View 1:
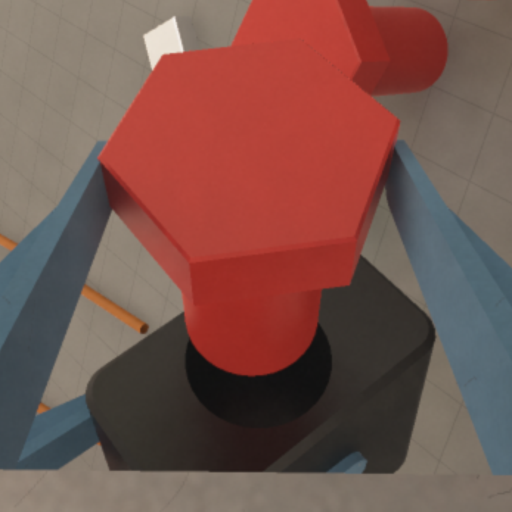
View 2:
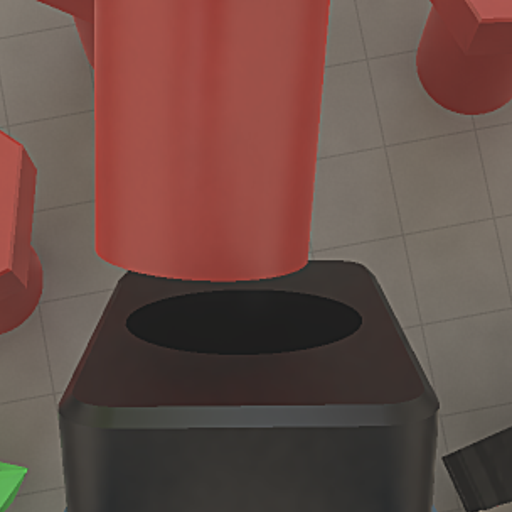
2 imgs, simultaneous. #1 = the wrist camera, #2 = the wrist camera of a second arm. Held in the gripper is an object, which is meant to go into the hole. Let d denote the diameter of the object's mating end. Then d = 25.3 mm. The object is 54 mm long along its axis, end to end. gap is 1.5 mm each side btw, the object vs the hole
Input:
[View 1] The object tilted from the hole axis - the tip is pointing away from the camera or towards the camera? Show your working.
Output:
If it were straight, the object would be seen about 32° from end-on
It's seen about 28° from end-on
Its rear end leans 32 - 28 = 4° towards the camera, so its tip points away from the camera
So: Away
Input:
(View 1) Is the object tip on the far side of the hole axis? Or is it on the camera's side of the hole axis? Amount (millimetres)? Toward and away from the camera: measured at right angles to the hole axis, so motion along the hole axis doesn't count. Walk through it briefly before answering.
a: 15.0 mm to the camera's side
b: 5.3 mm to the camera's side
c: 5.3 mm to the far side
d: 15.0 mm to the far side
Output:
View 1: tip at (251, 312), hole at (258, 357)
View 2: tip at (202, 252), hole at (243, 318)
Let g be the gap along the axis, d the offset away from view 1's camera, and s the offset to the right in view 1
s ≈ -1.0 mm
In view 1 it looks 8.3 mm out along the axis: 0.48 g + 0.88 d + 0.01 s = 8.3
In view 2 it looks 7.9 mm out along the axis: 0.96 g + 0.16 d + 0.22 s = 7.9
Solving: g = 7.6 mm, d = 5.3 mm
So: c
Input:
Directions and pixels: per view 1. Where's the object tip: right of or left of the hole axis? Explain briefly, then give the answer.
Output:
Tip at (251, 312), hole at (258, 357)
Gap along the axis ≈ 7.5 mm
Pushed straight in, it lands at (252, 332)
Its miss has a component of 4.9 px left
Scale that way ≈ 5.13 px/mm
Offset = 4.9 / 5.13 = 1.0 mm
So: Left
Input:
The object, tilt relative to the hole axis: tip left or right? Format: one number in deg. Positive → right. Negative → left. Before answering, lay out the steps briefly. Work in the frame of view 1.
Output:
Tip at (251, 312)
50 mm back along its center line: (250, 151)
If it were straight, that would be at (243, 134)
The difference has a component of 6.7 px right
At about 6.73 px/mm, that's 6.7 / 6.73 = 1.0 mm
Its rear end leans asin(1.0 / 50) = 1° that way, so its tip points left
So: -1
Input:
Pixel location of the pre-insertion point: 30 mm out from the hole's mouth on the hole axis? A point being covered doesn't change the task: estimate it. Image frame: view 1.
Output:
(254, 268)
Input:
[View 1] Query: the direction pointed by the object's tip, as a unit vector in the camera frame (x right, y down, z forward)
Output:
[0.03, 0.65, 0.76]
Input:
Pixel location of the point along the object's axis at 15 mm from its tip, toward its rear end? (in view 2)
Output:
(207, 120)
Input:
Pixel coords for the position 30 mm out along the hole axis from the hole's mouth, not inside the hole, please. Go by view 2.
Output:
(240, 48)
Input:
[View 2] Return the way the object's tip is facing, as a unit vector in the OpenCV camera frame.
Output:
[-0.06, 0.90, 0.42]
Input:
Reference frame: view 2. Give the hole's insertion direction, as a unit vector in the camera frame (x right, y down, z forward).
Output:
[0.01, 0.92, 0.40]
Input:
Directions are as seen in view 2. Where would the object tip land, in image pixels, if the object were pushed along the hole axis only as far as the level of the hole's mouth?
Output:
(204, 313)
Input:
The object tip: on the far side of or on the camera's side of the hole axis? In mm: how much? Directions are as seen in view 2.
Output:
2.6 mm to the far side
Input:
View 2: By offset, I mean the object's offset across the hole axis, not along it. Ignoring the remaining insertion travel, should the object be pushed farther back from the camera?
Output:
No.
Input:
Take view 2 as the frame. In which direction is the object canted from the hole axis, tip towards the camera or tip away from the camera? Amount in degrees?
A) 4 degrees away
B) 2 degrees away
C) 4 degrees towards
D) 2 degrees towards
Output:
B
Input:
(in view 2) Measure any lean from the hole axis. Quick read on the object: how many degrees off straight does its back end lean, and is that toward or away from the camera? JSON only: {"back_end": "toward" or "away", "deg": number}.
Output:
{"back_end": "toward", "deg": 2}
